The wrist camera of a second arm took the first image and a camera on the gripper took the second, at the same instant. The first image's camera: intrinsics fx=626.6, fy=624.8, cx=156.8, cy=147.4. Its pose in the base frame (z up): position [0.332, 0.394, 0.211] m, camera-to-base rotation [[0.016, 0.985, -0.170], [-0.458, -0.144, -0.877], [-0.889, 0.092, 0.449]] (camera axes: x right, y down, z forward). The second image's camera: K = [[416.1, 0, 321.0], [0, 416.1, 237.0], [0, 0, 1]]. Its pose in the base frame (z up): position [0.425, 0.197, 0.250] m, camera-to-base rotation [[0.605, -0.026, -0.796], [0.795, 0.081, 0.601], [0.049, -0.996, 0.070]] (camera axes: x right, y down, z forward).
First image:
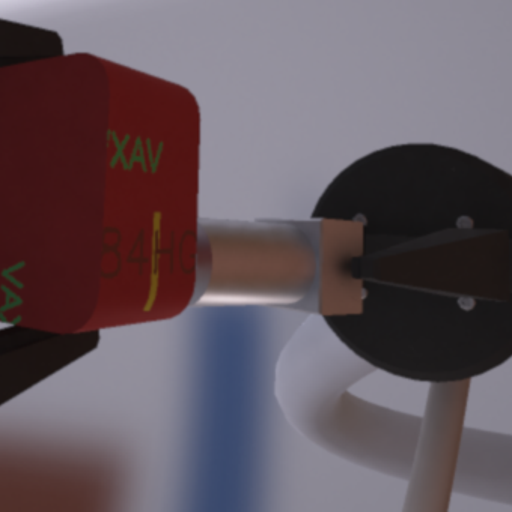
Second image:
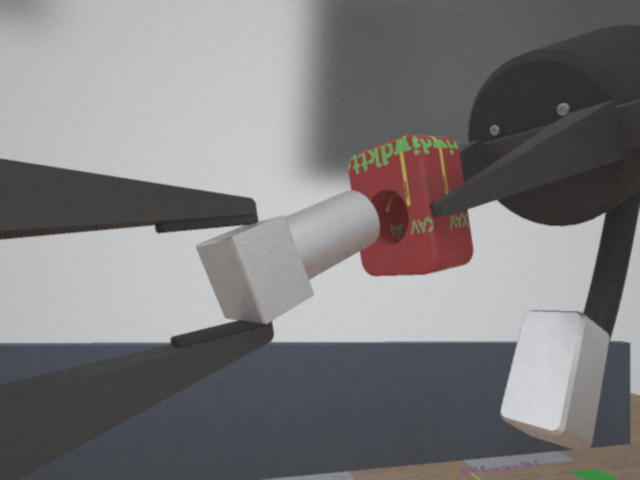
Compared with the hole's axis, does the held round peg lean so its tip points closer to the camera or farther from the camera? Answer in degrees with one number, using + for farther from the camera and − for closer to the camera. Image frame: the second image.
2
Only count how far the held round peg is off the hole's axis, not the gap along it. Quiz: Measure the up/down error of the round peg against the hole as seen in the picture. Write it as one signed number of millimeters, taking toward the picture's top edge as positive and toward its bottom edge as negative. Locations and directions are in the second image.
+1.2 mm
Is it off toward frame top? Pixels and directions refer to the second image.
Yes
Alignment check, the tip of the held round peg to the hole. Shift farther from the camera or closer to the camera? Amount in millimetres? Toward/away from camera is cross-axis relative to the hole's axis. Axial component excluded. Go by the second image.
11.1 mm farther
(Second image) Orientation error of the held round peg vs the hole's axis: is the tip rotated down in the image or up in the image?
up
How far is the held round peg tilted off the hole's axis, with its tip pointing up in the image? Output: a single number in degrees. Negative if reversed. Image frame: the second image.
15
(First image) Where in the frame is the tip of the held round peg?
(174, 260)
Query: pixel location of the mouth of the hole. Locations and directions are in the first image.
(99, 196)
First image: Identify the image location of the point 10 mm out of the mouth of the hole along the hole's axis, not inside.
(137, 200)
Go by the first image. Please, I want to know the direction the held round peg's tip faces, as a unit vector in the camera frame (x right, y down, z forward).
[-0.80, -0.12, -0.59]
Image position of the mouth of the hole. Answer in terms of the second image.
(386, 217)
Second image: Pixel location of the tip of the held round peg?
(360, 216)
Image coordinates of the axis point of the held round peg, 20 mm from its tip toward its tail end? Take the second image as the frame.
(312, 240)
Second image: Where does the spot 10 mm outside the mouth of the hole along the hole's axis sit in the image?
(366, 219)
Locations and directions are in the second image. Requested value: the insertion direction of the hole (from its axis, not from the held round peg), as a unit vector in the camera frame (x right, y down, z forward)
[0.79, -0.10, 0.60]
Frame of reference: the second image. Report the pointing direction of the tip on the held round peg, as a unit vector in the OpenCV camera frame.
[0.72, -0.35, 0.60]
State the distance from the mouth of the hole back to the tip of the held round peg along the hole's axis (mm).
22.8
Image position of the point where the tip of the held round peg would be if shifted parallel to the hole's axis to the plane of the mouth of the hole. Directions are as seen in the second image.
(410, 211)
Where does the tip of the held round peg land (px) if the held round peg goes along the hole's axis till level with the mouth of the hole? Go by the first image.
(93, 263)
